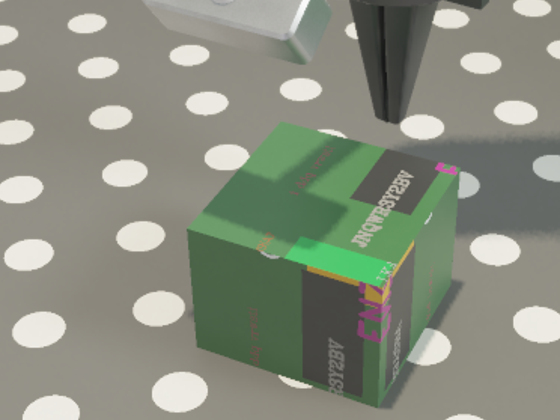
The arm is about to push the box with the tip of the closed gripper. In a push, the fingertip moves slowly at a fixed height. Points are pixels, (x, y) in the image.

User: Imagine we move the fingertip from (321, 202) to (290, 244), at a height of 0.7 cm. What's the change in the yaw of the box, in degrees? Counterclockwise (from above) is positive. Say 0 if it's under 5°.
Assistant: 14
